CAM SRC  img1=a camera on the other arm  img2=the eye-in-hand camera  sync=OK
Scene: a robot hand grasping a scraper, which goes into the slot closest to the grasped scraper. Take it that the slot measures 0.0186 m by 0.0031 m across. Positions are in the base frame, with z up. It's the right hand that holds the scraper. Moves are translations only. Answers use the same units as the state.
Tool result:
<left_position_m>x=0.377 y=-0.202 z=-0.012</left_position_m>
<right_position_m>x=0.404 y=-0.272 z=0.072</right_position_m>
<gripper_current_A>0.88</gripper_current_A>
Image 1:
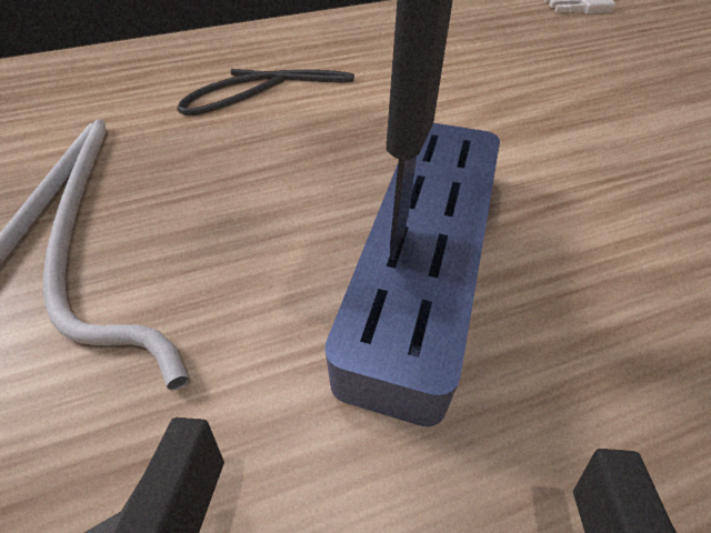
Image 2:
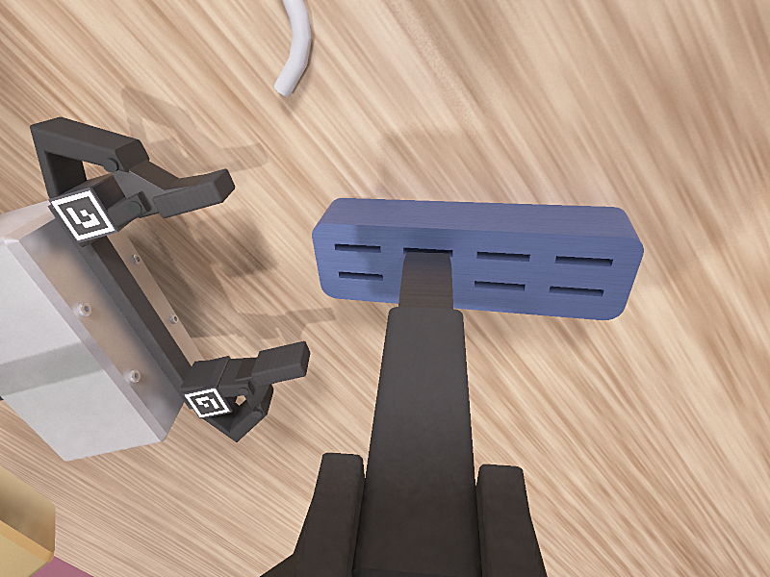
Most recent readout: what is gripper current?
0.88 A
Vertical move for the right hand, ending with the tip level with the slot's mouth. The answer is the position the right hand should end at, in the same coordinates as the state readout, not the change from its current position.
x=0.404 y=-0.272 z=0.071
